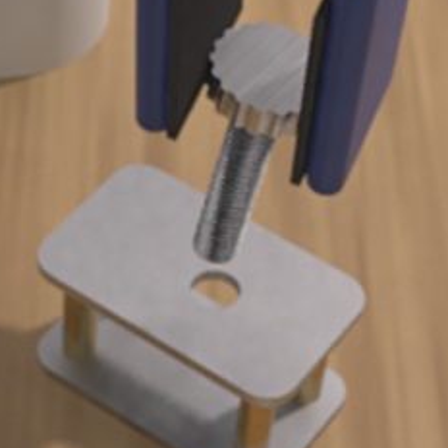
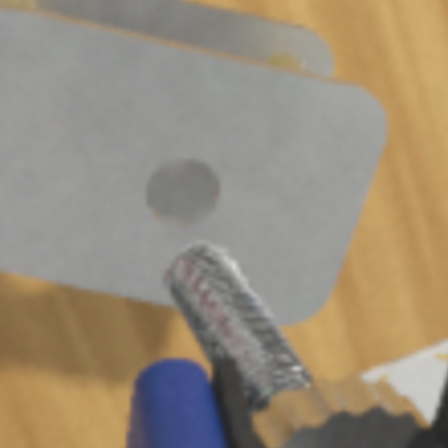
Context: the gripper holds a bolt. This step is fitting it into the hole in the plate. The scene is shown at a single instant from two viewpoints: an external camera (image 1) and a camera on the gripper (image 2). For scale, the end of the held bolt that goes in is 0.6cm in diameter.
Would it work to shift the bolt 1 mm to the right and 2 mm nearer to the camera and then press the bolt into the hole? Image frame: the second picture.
No. Swing the bolt's back end 7 degrees to the left and 3 degrees nearer to the camera, pivoting on its tip. Then make that move, and guide it straight in.
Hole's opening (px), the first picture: x=215, y=289
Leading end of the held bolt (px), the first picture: x=215, y=247
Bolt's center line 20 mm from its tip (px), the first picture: x=247, y=144
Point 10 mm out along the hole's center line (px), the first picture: x=221, y=239
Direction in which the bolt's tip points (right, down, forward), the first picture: [-0.20, 0.60, 0.78]
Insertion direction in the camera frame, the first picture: [-0.08, 0.65, 0.76]
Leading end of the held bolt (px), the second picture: x=198, y=271
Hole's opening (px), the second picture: x=182, y=192
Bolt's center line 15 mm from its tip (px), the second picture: x=252, y=359
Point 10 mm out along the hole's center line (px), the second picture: x=197, y=238
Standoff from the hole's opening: 11 mm
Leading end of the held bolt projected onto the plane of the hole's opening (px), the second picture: x=181, y=218
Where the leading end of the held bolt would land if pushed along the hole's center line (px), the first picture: x=208, y=303

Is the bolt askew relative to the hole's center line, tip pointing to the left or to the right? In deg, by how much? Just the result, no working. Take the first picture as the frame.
7 degrees left

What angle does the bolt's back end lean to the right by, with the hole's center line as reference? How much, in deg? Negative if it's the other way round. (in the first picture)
7
